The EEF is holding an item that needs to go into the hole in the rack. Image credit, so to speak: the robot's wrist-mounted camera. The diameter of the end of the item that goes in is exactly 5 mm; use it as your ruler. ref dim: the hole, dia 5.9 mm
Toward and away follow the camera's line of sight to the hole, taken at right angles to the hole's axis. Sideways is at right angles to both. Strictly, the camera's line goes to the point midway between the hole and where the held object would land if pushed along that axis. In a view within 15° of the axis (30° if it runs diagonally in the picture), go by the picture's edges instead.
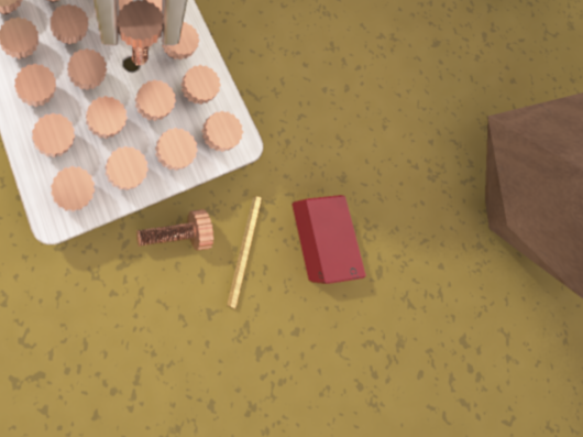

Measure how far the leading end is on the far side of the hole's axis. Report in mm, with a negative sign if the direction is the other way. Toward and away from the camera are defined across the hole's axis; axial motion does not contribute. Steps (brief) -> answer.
Leading end at [140, 58], hole at [131, 63]
Gap along the axis ≈ 15.3 mm
Pushed straight in, it lands at [132, 76]
Its miss has a component of 11.7 px nearer to the camera
Scale that way ≈ 2.75 px/mm
Offset = 11.7 / 2.75 = 4.3 mm
Final answer: -4.3

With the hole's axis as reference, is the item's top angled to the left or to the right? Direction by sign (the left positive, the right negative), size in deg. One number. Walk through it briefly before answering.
Leading end at [140, 58]
20 mm back along its center line: [140, 23]
If it were straight, that would be at [154, 26]
The difference has a component of 14.0 px to the left
At about 3.89 px/mm, that's 14.0 / 3.89 = 3.6 mm
Its top leans asin(3.6 / 20) = 10° that way, so its leading end points to the right
Final answer: 10
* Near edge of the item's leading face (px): [137, 65]
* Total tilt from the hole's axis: 10 deg
